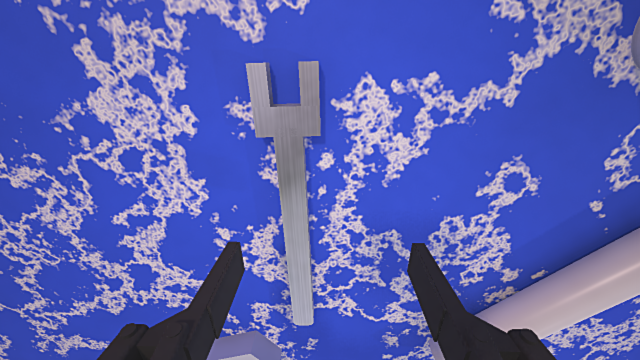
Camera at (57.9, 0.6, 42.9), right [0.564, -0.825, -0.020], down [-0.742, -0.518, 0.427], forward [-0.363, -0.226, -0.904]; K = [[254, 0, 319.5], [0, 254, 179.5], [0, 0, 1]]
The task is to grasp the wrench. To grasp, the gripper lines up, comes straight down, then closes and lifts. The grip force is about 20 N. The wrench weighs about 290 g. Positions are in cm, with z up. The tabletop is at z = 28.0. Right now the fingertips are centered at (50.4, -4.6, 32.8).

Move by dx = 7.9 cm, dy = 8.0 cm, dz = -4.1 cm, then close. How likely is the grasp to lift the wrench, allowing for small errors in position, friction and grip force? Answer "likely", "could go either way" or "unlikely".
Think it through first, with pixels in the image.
Open fingertips: (193, 14) and (372, 12)
Their height above the table: 0.7 cm
Way in: clear.
Between the pads: nothing. They close 1.1 cm to the side of it.
Answer: unlikely

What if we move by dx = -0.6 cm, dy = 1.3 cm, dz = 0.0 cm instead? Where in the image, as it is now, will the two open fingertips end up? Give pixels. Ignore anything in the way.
(214, 251) and (381, 253)

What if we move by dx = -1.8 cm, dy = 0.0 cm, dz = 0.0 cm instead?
(227, 277) and (385, 279)
